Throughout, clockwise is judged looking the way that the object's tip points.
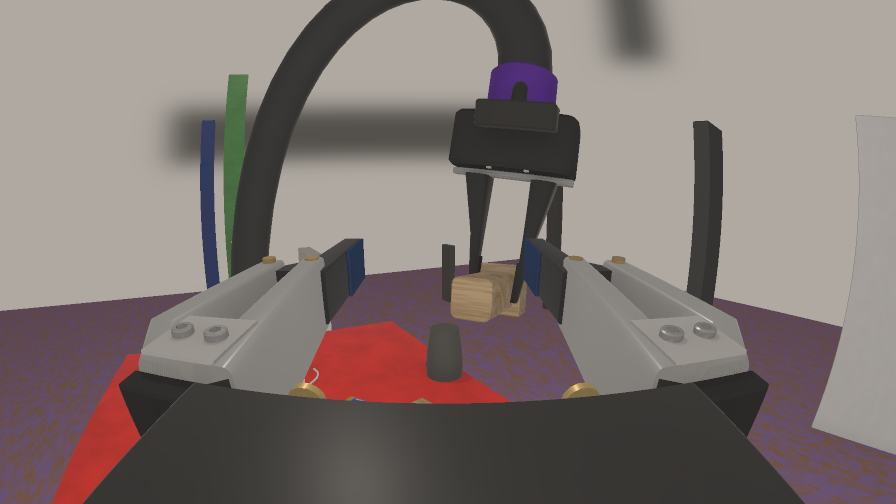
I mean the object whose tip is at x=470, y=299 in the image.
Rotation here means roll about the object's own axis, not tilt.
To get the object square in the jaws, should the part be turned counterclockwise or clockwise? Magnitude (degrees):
counterclockwise, 6 deg
